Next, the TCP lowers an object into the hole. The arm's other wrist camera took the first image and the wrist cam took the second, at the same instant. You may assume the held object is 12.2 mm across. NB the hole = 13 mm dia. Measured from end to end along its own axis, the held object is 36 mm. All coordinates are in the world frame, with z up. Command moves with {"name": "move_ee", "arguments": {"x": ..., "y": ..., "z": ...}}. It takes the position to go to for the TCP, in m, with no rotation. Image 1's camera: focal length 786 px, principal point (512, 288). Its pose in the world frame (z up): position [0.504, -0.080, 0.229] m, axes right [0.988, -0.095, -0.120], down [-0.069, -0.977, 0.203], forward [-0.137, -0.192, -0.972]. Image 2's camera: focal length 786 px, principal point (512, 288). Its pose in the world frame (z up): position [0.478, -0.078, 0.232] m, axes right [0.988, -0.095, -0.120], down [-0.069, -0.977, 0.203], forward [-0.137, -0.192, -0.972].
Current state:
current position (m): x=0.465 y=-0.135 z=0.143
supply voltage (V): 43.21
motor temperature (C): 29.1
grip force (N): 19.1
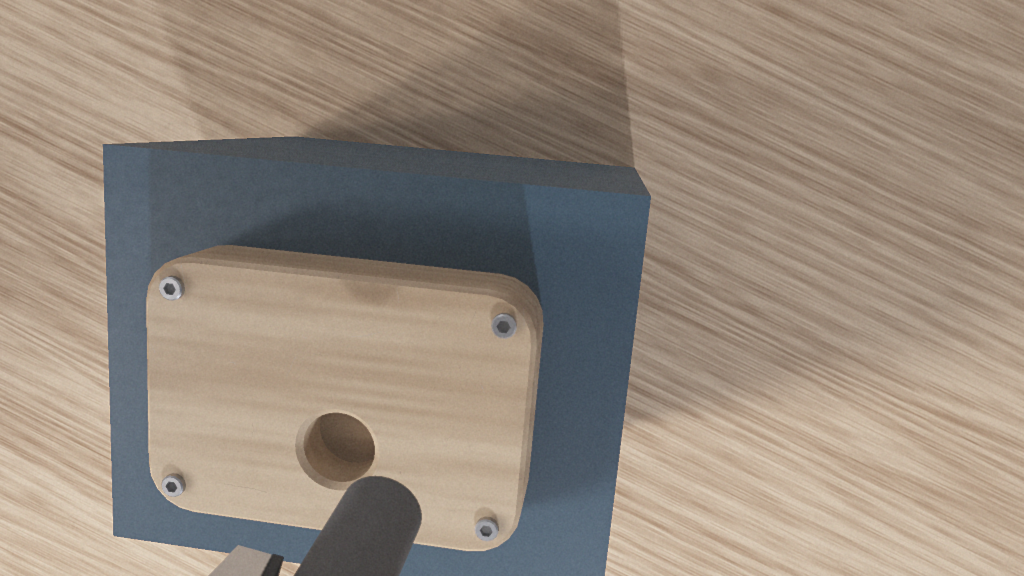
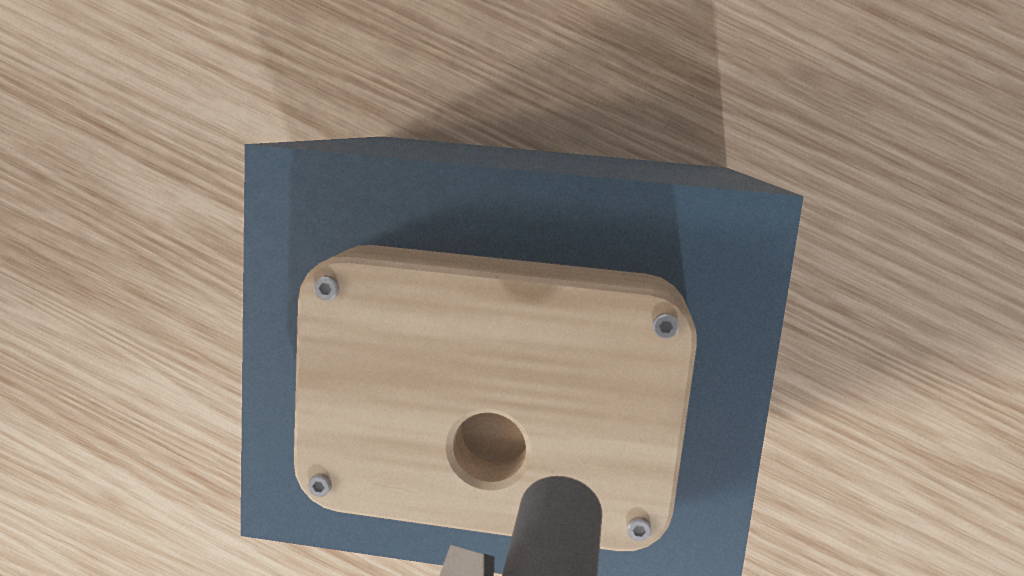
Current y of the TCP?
-0.135
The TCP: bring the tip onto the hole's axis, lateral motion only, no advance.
{"name": "move_ee", "arguments": {"x": 0.451, "y": -0.133, "z": 0.143}}
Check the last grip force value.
19.1 N
